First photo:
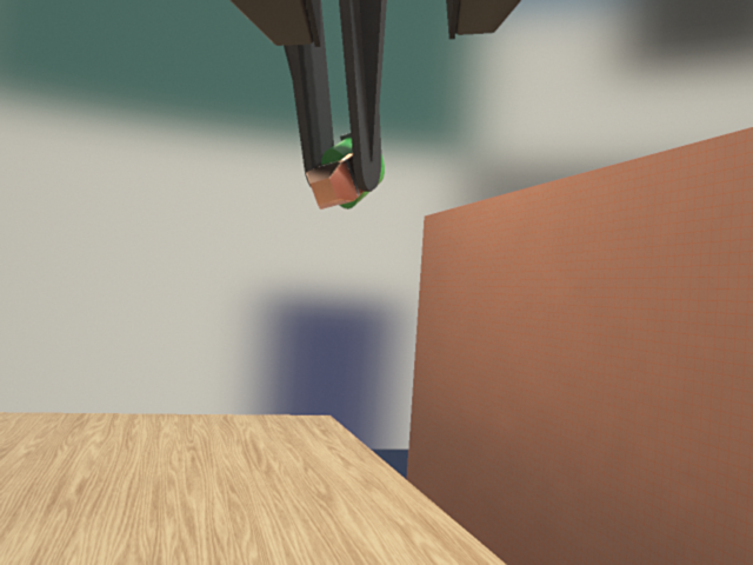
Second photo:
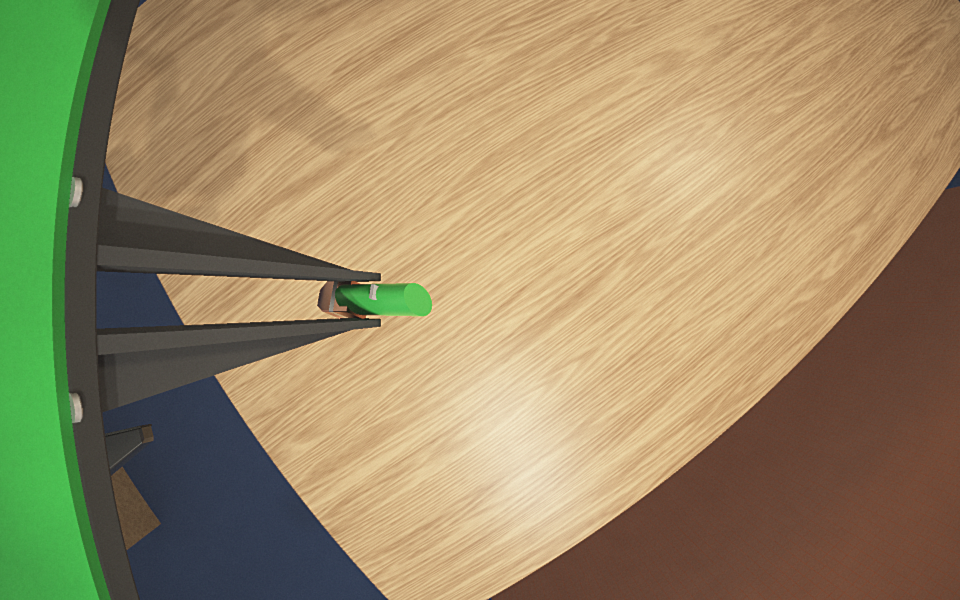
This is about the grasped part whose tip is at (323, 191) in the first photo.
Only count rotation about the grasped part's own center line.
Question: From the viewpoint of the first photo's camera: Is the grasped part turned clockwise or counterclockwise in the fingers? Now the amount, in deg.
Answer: Counterclockwise, 15°

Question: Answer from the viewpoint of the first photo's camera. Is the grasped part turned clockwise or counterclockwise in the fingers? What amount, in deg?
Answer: Counterclockwise, 15°

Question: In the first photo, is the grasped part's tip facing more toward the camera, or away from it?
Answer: Toward

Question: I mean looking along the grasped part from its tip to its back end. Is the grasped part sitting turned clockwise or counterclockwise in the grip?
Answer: Counterclockwise
